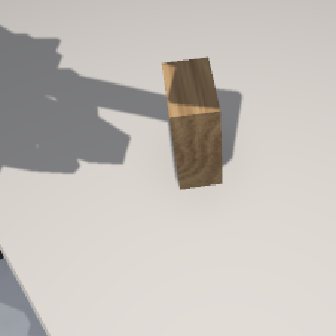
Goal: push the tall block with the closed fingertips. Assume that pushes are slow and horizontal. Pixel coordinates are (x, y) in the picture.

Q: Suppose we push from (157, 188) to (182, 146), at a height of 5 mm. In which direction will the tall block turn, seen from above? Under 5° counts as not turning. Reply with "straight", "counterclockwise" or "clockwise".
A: clockwise
